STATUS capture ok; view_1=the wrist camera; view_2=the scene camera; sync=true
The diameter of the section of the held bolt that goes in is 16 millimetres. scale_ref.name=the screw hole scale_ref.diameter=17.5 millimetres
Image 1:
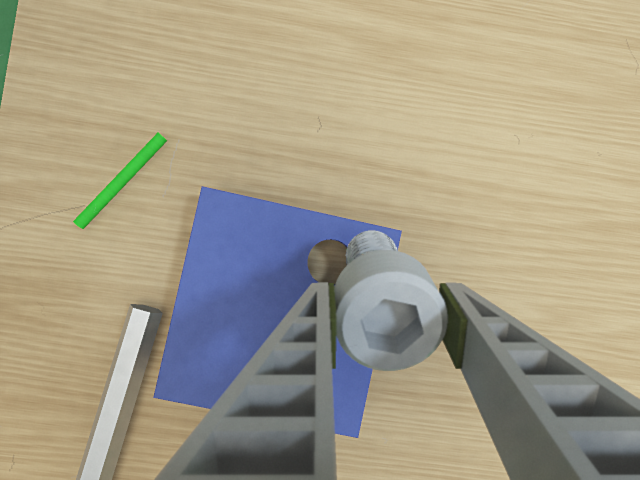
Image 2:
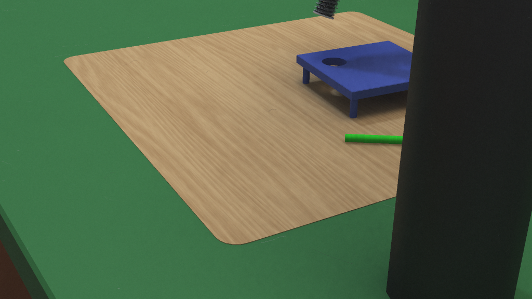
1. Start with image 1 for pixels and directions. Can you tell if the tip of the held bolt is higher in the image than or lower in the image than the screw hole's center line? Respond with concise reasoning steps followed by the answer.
Tip at (370, 253), screw hole at (330, 262)
Gap along the axis ≈ 31.4 mm
Pushed straight in, it lands at (356, 253)
Its miss has a component of 9.1 px up in the image
Scale that way ≈ 2.66 px/mm
Offset = 9.1 / 2.66 = 3.4 mm
So: higher
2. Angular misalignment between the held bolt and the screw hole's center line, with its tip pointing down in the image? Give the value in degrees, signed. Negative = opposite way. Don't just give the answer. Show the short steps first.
Tip at (370, 253)
30 mm back along its center line: (383, 297)
If it were straight, that would be at (391, 254)
The difference has a component of 44.0 px down in the image
At about 4.1 px/mm, that's 44.0 / 4.1 = 10.7 mm
Its rear end leans asin(10.7 / 30) = 21° that way, so its tip points up in the image
So: -21
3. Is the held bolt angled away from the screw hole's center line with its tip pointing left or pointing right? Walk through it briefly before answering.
Tip at (370, 253)
30 mm back along its center line: (383, 297)
If it were straight, that would be at (391, 254)
The difference has a component of 6.7 px left
At about 4.05 px/mm, that's 6.7 / 4.05 = 1.7 mm
Its rear end leans asin(1.7 / 30) = 3° that way, so its tip points right
So: right
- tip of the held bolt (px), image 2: (323, 15)
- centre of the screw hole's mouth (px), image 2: (334, 61)
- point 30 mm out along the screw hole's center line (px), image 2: (336, 20)
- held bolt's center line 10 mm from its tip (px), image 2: (328, 1)
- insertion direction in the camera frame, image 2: [0.00, 0.89, 0.46]
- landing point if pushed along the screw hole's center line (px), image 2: (321, 58)
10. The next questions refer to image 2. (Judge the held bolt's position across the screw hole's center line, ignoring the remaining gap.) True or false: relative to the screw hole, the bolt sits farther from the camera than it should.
True
